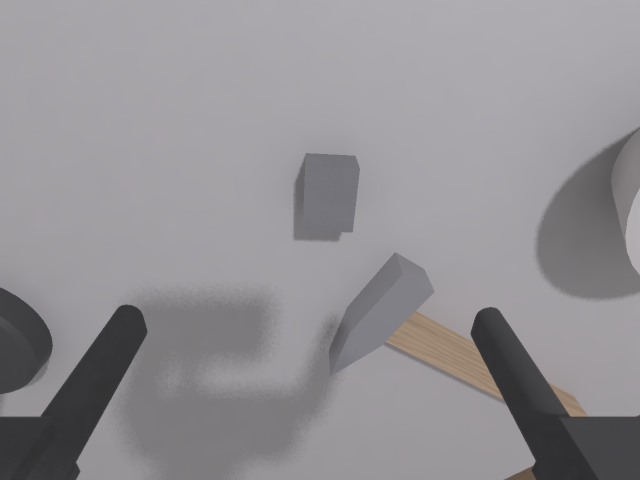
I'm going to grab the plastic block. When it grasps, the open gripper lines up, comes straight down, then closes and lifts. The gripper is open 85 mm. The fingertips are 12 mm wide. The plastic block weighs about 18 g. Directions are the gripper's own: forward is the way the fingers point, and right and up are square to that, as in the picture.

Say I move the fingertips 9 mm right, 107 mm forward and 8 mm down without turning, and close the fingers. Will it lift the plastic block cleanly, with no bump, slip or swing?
Yes.

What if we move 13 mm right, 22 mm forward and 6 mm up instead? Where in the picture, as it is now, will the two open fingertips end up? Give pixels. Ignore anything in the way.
(215, 255) and (490, 258)

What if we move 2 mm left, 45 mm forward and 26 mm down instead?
(199, 294) and (410, 295)

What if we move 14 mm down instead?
(157, 358) and (460, 359)

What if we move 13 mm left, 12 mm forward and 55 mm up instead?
(53, 85) and (448, 93)
